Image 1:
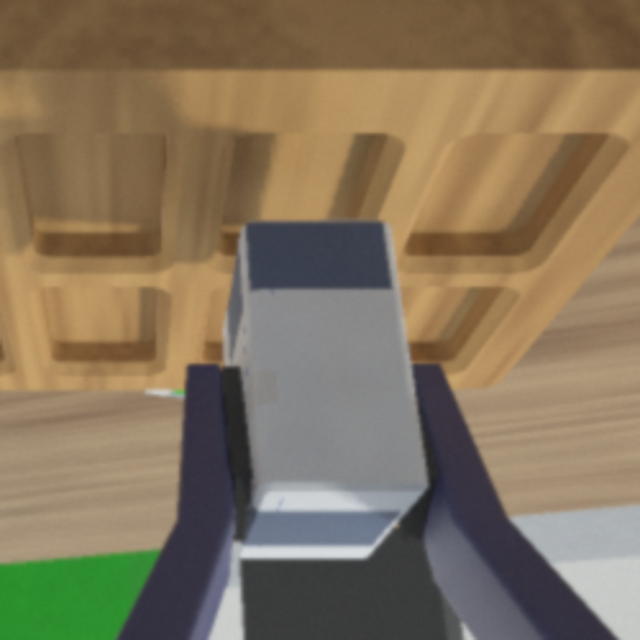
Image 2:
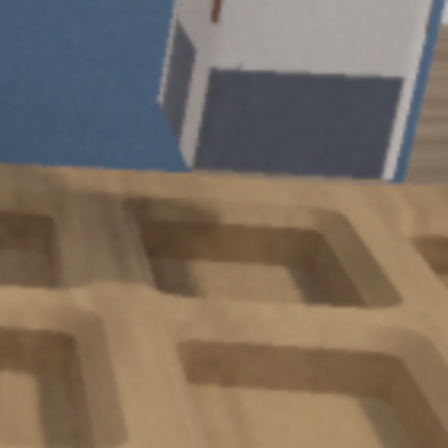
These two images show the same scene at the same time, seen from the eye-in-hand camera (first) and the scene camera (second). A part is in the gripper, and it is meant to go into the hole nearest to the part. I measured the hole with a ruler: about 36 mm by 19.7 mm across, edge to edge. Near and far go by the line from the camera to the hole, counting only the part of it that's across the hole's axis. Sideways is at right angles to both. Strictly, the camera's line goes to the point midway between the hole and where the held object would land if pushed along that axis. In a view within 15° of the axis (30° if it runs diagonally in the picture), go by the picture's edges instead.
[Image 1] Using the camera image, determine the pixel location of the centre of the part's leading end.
(298,278)

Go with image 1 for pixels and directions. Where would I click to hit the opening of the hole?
(296,211)

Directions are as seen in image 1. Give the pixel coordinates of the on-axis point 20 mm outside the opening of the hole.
(308,344)

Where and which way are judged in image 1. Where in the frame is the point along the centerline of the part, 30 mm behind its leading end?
(319,502)

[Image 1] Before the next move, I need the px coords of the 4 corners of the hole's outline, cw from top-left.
(237,141), (393,141), (344,268), (217,268)

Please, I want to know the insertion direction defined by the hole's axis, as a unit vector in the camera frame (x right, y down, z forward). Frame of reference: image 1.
[0.00, -0.86, 0.52]

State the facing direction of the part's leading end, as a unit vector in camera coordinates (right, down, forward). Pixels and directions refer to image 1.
[0.00, -0.85, 0.52]

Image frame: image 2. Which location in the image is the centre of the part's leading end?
(265,143)

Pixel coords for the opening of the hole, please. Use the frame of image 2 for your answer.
(250,247)

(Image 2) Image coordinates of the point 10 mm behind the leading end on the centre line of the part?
(286,37)

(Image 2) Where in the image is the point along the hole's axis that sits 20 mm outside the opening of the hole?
(290,42)

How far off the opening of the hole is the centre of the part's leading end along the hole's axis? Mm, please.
10.4 mm

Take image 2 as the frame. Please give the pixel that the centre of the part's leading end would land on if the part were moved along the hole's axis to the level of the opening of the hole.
(245,247)

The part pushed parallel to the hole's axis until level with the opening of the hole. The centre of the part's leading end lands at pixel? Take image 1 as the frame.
(292,211)
